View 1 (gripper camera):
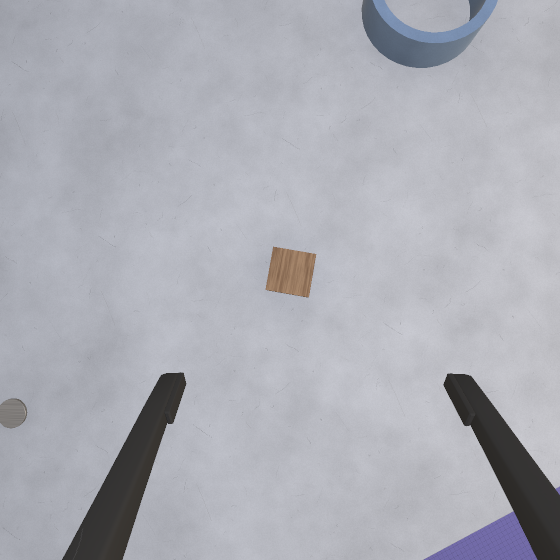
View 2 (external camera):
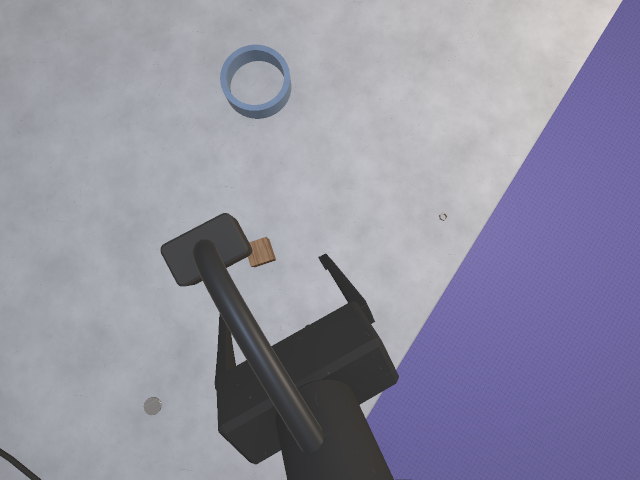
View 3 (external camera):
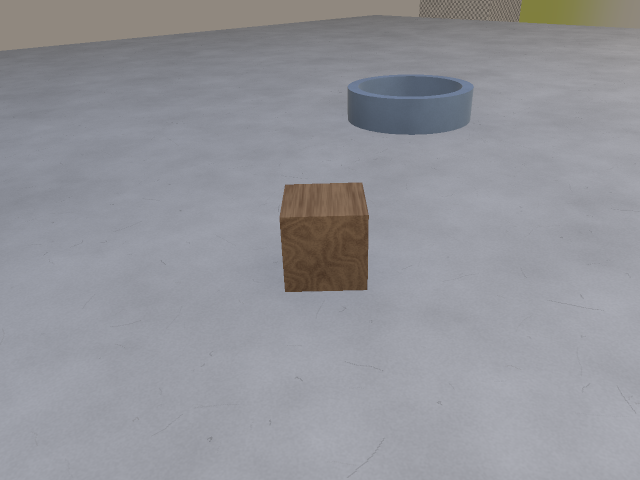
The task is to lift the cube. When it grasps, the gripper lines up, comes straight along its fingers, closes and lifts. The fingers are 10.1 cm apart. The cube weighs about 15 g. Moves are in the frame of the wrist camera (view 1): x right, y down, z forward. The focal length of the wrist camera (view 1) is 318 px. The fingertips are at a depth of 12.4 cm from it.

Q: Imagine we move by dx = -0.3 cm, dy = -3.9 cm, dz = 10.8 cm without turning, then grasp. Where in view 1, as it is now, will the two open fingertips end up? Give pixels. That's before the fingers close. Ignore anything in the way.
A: [225, 279] and [363, 279]

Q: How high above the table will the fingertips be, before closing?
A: 0.7 cm

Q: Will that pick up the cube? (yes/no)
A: yes

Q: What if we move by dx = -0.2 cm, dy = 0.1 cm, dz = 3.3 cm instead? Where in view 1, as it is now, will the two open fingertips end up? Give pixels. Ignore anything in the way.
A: [200, 359] and [405, 359]

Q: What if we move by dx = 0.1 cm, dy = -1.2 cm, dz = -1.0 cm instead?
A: [180, 353] and [462, 353]

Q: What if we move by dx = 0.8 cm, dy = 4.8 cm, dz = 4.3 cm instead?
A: [225, 443] and [418, 445]

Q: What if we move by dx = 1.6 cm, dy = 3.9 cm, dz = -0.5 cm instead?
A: [223, 485] and [495, 488]
